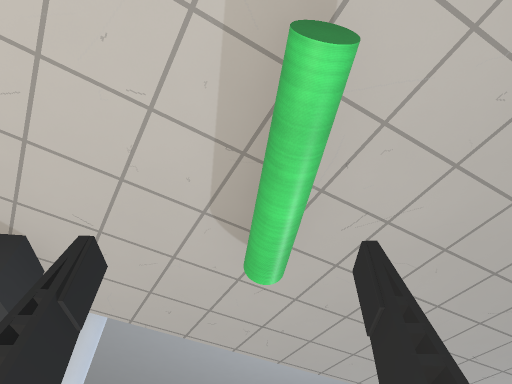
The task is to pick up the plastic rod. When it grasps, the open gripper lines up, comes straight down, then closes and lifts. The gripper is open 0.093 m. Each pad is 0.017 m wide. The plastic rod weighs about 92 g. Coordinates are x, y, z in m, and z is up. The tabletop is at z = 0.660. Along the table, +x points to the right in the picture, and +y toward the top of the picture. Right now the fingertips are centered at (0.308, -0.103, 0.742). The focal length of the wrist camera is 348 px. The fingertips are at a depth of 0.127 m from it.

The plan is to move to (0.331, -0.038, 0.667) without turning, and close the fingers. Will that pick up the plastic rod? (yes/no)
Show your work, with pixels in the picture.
Open fingertips: (178, 3) and (409, 5)
Their height above the table: 0.007 m
Way in: clear.
The fingers overlap it by 0.022 m from their tips.
They meet a corner or a slope.
That's too steep for friction to hold.
Answer: no

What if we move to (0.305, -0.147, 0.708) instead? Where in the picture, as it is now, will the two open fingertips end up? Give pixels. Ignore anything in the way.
(144, 254) and (322, 257)

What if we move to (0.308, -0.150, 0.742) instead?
(132, 317) and (336, 321)

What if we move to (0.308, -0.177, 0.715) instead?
(157, 297) and (321, 301)
